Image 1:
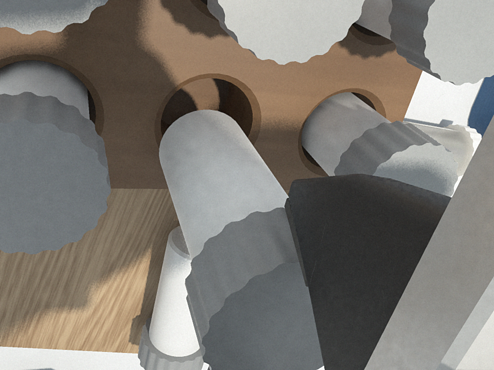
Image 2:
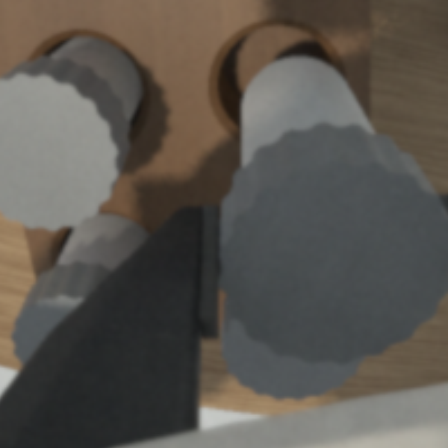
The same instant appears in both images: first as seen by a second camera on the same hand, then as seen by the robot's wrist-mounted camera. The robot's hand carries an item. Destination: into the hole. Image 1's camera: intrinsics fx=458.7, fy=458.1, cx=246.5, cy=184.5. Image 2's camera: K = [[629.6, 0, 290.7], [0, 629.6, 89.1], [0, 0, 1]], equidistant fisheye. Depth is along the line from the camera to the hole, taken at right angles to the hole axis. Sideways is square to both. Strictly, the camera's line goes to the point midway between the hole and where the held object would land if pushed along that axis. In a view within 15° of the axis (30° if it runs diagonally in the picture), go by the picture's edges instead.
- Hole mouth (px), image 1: [209, 126]
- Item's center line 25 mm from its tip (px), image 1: [226, 198]
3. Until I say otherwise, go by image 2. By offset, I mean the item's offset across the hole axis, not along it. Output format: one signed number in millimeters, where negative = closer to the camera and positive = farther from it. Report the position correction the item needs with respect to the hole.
-4
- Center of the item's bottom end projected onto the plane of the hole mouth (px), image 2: [294, 100]
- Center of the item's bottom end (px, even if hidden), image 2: [297, 109]
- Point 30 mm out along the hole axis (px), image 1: [240, 181]
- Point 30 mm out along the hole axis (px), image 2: [286, 134]
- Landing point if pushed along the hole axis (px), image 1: [196, 137]
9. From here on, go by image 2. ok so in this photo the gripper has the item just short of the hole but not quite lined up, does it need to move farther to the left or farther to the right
farther to the left
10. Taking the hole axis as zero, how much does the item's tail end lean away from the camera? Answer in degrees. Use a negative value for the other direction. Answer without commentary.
0
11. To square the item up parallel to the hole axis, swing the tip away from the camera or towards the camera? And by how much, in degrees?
0°
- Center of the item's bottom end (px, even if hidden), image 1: [202, 148]
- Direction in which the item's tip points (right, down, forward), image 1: [-0.30, -0.52, 0.80]
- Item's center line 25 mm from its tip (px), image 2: [309, 153]
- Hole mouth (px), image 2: [277, 87]
